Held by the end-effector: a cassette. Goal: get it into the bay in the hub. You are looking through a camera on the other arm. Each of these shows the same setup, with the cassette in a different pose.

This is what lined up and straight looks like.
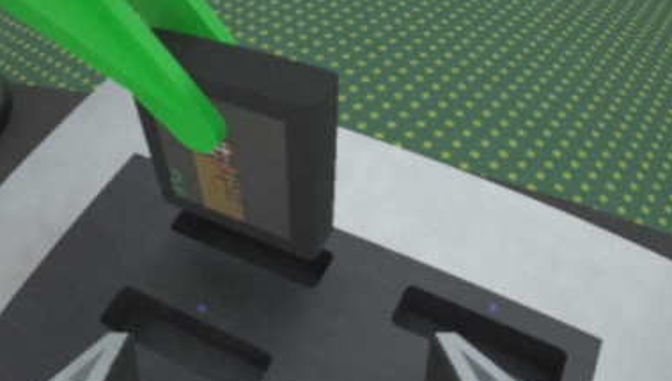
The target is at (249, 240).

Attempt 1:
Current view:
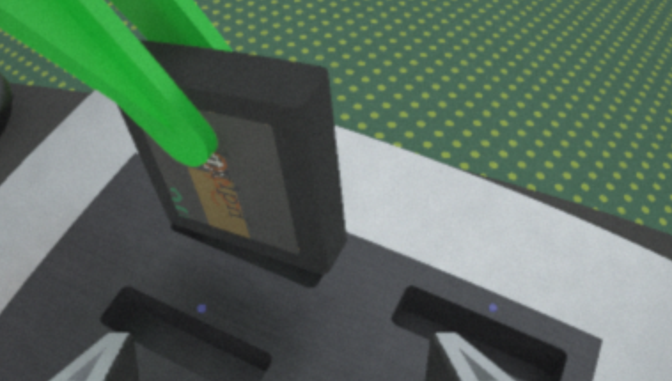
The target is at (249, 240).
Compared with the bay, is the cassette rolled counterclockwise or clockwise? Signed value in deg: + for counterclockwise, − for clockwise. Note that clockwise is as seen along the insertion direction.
0
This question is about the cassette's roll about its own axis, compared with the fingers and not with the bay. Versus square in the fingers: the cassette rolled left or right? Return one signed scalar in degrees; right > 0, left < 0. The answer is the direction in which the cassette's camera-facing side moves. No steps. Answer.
0

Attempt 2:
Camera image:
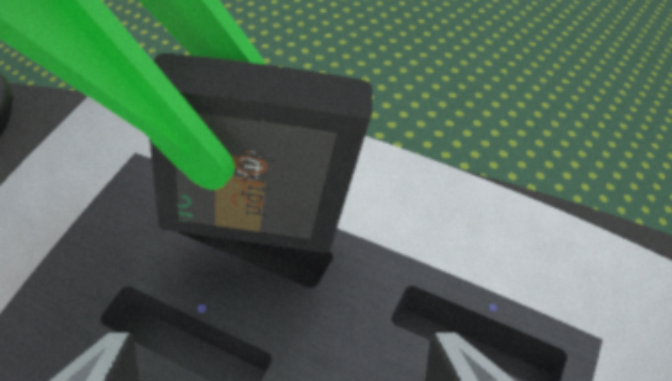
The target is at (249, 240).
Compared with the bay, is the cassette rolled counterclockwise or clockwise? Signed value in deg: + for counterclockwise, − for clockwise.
22
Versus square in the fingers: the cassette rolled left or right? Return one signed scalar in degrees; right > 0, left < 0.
22

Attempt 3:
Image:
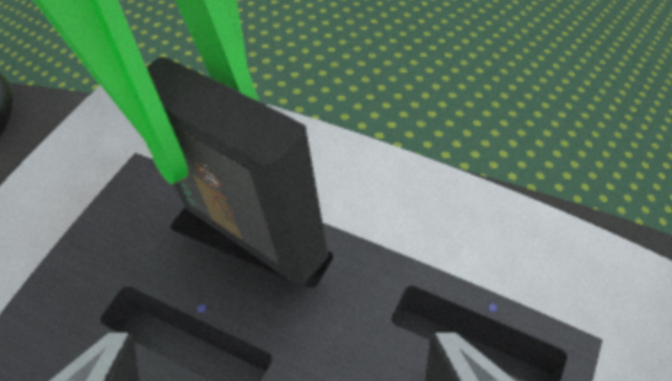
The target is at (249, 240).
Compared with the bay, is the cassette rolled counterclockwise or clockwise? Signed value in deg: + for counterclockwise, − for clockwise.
-13
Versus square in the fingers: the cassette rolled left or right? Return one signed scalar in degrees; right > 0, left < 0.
13

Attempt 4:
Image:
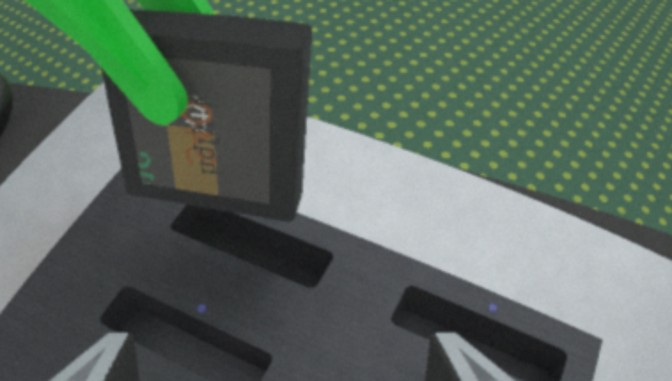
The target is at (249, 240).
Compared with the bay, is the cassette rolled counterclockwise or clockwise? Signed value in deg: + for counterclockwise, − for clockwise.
15
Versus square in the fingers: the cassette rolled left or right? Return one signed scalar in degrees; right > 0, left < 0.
15

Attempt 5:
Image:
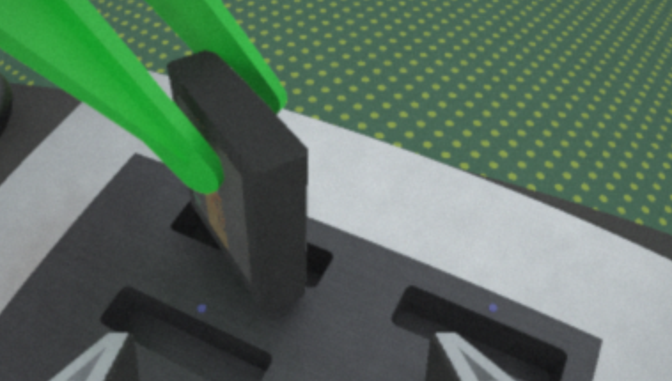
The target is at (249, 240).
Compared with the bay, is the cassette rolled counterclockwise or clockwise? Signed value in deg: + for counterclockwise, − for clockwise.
-32
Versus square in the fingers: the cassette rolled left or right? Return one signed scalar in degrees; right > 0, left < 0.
-32

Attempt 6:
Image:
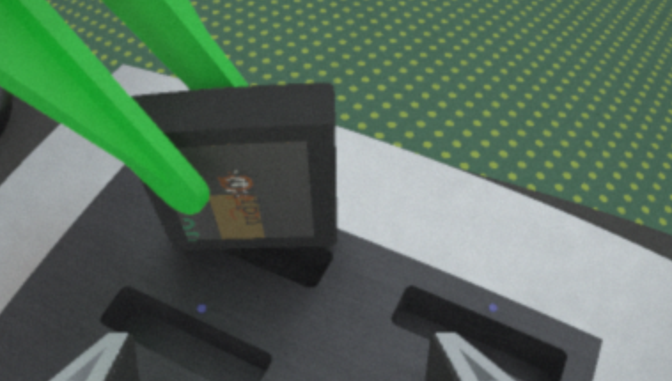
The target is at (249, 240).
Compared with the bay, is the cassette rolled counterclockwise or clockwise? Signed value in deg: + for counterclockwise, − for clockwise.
26
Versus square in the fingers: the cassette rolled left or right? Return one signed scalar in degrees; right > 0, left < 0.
26

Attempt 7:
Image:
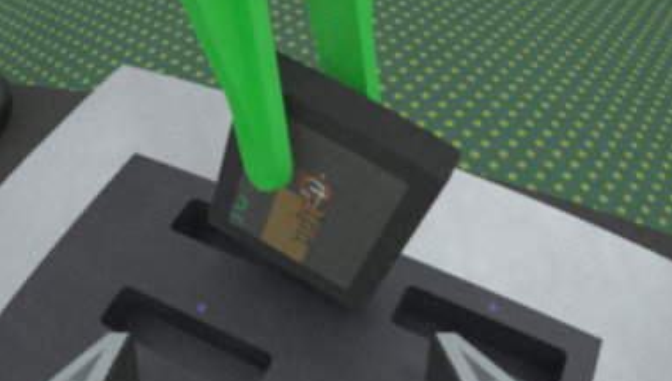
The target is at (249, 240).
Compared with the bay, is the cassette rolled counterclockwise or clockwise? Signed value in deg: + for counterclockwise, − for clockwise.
0
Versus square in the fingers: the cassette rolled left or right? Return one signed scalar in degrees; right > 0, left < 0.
27
